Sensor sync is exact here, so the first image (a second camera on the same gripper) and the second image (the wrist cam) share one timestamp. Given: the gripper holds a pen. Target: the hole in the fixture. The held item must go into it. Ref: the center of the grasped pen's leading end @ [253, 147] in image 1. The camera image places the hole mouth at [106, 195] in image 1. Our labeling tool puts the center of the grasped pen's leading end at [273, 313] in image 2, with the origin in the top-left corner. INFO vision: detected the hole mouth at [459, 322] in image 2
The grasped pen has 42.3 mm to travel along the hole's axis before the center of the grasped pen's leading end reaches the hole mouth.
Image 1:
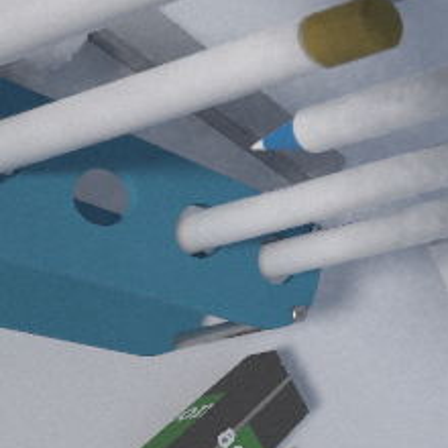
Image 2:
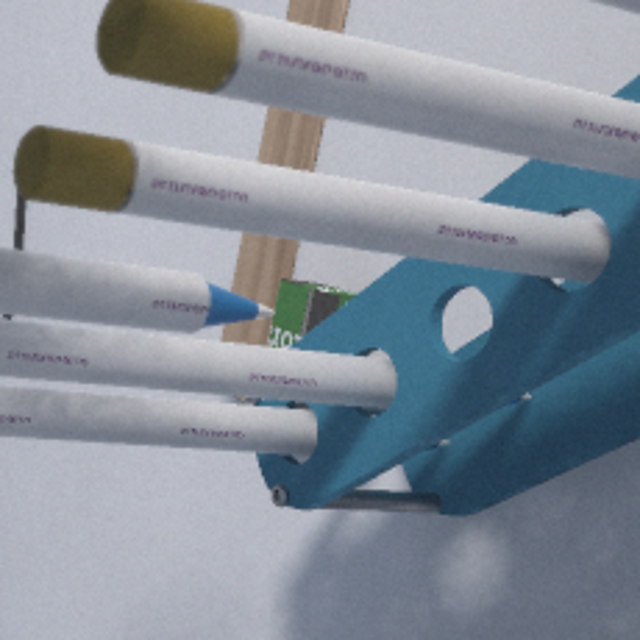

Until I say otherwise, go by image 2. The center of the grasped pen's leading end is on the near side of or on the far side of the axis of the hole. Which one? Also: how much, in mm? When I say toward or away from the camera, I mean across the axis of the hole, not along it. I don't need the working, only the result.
near side, 0.4 mm

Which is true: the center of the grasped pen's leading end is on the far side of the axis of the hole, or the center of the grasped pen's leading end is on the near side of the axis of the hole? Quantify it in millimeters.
near side, 0.4 mm

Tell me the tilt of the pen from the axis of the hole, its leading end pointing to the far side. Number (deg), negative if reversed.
0
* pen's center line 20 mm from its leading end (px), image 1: [325, 126]
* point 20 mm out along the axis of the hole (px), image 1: [171, 176]
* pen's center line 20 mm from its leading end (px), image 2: [174, 301]
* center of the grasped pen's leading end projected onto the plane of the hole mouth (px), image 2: [459, 335]
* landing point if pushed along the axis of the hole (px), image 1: [114, 189]

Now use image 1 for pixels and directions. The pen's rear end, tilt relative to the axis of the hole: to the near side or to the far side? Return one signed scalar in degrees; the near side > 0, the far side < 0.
0
